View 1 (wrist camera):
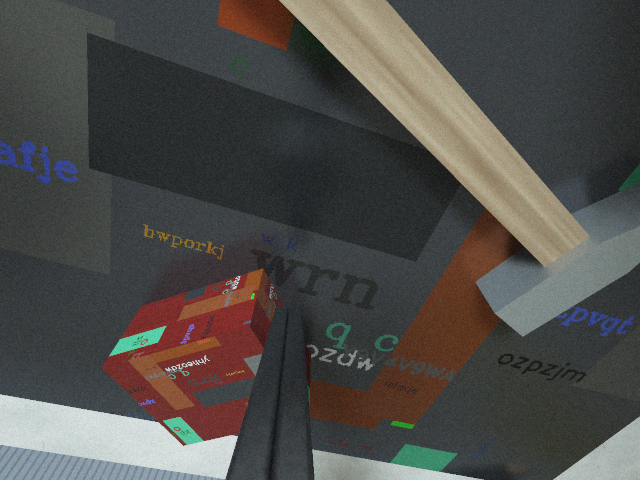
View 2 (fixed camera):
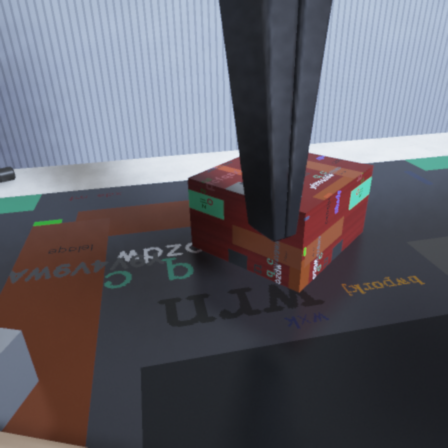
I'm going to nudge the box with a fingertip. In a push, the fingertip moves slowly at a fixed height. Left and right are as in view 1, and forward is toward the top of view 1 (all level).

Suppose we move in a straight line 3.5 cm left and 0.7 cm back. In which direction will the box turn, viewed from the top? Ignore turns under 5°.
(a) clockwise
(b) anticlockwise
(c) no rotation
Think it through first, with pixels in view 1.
The push goes from (289, 321) to (203, 333).
In view 1, it goes mostly left.
The center of mass is at (222, 359). Projected to the push's height, it's at (214, 385).
The push's line passes above the center of mass.
Pushing left, above the center of mass, turns it counterclockwise.
Answer: b

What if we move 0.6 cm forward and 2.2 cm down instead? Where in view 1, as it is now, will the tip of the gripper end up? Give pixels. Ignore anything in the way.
(292, 275)

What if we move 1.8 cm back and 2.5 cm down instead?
(295, 310)
